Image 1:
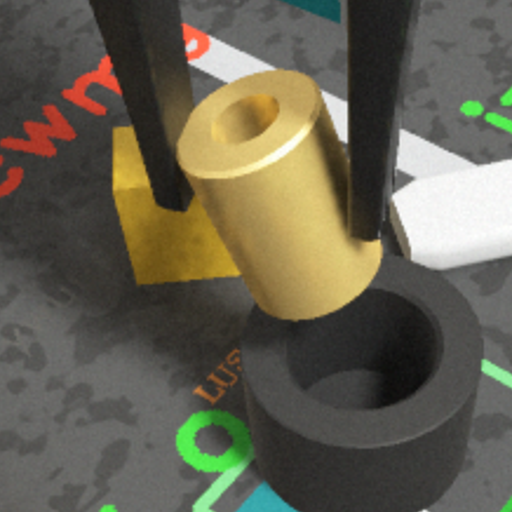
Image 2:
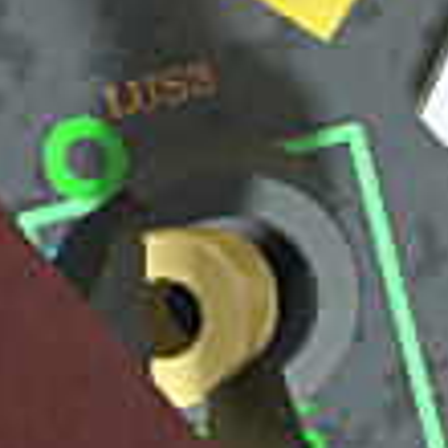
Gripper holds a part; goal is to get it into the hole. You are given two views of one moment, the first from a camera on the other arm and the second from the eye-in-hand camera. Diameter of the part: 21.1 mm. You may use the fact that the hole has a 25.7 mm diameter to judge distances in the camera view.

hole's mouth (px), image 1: [360, 342]
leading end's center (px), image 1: [315, 267]
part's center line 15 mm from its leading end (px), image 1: [280, 194]
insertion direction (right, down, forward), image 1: [0.07, 0.51, 0.86]
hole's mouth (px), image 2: [229, 301]
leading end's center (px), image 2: [201, 302]
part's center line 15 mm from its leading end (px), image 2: [182, 310]
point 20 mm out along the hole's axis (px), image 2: [235, 348]
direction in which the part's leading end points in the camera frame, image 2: [0.11, 0.08, 0.99]
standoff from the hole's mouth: 1.70 cm
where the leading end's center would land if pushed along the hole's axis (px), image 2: [199, 265]
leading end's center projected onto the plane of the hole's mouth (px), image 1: [318, 335]

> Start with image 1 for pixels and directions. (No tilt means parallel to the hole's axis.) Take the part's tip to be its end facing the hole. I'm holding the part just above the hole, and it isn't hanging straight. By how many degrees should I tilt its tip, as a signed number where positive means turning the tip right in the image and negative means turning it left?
-18°

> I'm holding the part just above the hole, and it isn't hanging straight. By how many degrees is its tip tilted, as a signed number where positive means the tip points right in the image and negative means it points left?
18°

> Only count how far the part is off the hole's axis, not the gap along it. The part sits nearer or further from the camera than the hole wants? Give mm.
Further, 1.8 mm.

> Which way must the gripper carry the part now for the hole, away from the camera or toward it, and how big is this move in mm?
Toward the camera, 1.8 mm.

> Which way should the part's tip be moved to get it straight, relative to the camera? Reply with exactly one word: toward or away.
away

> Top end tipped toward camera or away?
away
